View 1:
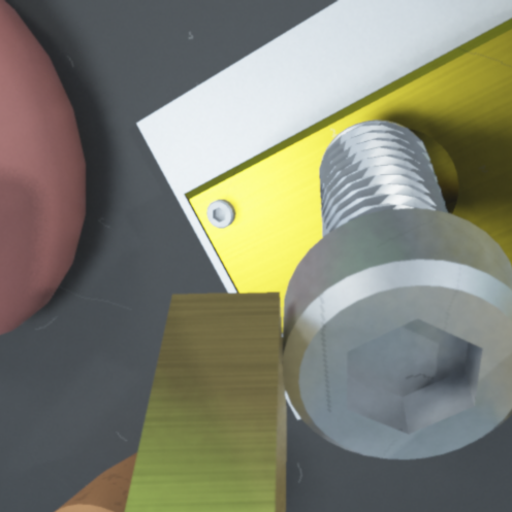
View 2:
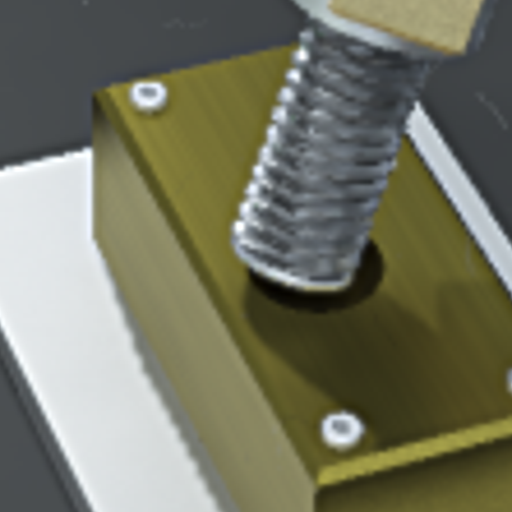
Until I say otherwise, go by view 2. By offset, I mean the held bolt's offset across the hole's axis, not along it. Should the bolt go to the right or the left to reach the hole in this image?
The right
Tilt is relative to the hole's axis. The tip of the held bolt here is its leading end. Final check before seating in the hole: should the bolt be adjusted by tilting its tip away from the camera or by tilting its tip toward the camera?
It should be adjusted by tilting its tip 18.9° away from the camera.
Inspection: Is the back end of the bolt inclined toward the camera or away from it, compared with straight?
The back end is inclined 18.9° away from the camera.
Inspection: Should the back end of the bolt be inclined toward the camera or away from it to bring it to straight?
The back end should be inclined 18.9° toward the camera.
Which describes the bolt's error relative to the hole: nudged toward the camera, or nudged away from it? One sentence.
It's nudged toward the camera.
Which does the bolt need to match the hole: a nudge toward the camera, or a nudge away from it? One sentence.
It needs a nudge away from the camera.
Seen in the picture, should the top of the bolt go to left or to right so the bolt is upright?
left
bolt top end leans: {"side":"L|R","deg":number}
{"side":"R","deg":15.5}
